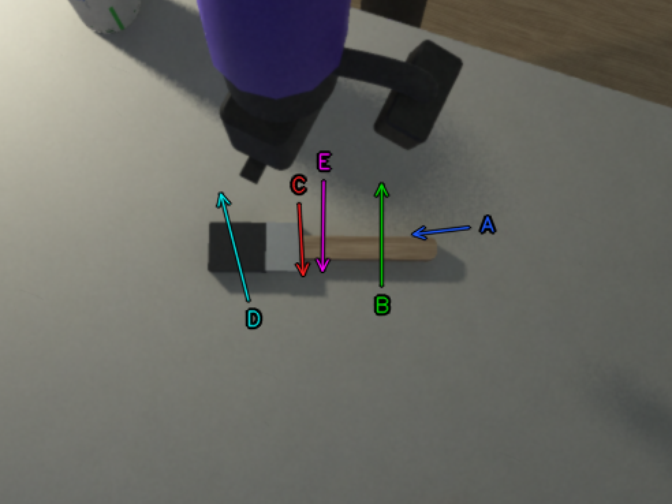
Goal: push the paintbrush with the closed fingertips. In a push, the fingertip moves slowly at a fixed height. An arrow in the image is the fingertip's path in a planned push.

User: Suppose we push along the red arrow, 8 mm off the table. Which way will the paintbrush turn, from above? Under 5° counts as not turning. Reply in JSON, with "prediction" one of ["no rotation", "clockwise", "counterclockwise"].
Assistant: {"prediction": "counterclockwise"}
